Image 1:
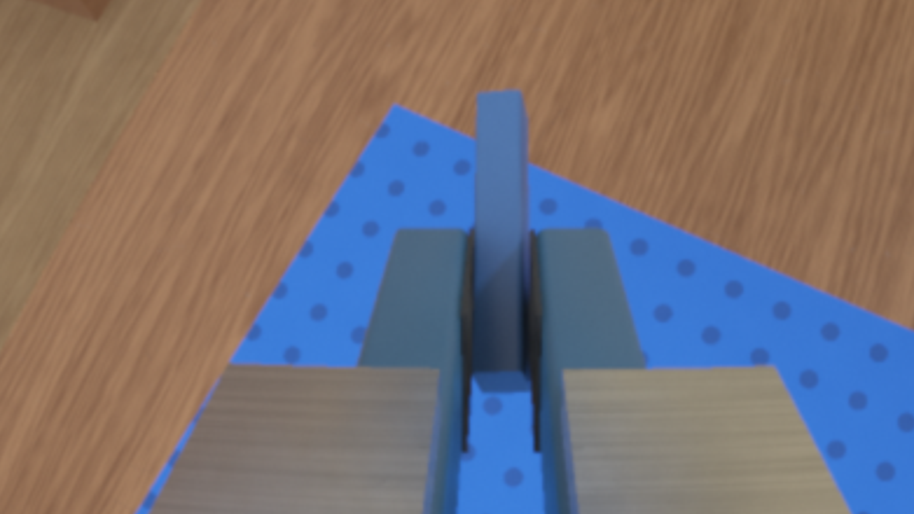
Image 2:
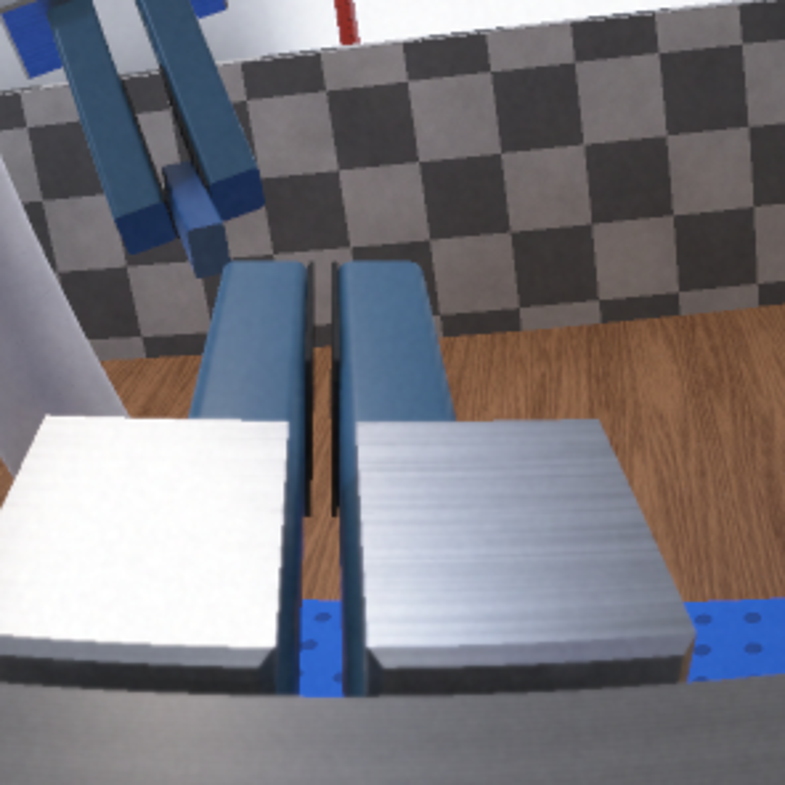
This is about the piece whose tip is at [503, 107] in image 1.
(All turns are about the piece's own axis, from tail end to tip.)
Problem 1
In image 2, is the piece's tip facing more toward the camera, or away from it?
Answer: Toward

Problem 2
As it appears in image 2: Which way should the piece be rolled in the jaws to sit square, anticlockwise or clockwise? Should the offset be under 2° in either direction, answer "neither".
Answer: Anticlockwise
